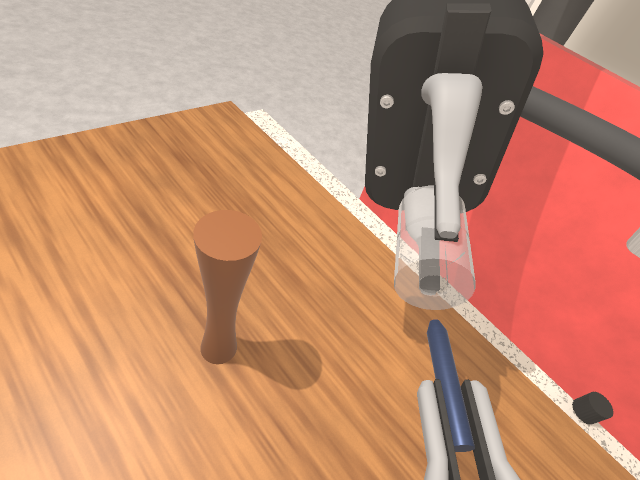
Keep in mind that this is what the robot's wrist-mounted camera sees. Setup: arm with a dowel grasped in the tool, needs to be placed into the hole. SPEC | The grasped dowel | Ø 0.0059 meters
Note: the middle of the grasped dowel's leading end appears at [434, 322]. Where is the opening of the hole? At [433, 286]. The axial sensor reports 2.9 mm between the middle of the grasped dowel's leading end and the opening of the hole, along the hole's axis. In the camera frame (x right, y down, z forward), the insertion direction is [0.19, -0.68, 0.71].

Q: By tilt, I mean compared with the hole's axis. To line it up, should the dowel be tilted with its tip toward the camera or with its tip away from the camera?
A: Tilt it 4° with its tip away from the camera.

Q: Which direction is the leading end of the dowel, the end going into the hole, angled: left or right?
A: left

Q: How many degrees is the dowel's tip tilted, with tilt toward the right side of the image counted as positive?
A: -9°

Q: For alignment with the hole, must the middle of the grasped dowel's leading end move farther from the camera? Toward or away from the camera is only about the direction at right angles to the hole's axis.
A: No
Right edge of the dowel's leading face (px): [439, 321]
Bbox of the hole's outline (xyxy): [419, 276, 448, 295]
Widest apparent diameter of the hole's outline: 29 px
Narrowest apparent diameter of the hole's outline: 18 px
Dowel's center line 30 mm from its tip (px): [457, 429]
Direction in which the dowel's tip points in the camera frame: [0.03, -0.72, 0.69]
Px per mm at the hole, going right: 3.7
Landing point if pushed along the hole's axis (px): [434, 314]
